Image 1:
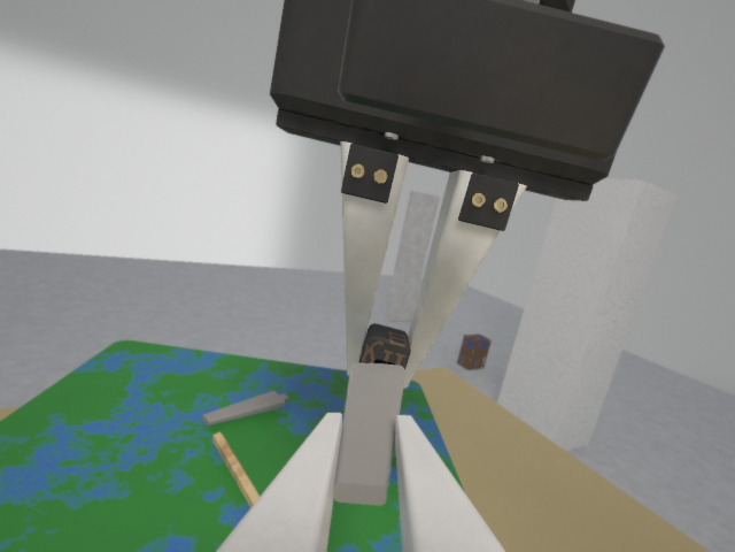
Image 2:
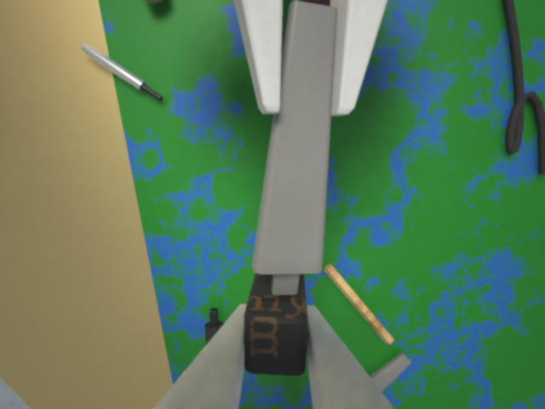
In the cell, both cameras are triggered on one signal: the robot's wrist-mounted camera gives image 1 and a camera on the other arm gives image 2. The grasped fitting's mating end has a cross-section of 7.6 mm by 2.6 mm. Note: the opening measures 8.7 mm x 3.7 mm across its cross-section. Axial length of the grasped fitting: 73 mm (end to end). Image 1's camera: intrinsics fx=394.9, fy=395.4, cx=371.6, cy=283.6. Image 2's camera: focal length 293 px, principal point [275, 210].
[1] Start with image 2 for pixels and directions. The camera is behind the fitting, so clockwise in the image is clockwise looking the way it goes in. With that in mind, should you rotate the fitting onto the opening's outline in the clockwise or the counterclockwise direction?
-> Rotate it in the clockwise direction.
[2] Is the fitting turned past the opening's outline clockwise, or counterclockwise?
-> counterclockwise
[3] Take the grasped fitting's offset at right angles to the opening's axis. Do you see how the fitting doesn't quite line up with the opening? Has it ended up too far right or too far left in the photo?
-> It's ended up too far right.
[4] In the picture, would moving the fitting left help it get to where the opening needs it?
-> Yes
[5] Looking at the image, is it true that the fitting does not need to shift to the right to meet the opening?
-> Yes
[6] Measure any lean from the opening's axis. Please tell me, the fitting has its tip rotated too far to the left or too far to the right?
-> Too far to the left.
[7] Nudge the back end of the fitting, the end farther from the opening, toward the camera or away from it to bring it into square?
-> Away from it
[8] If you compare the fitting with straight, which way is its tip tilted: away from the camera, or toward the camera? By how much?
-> Away from the camera, 2 degrees
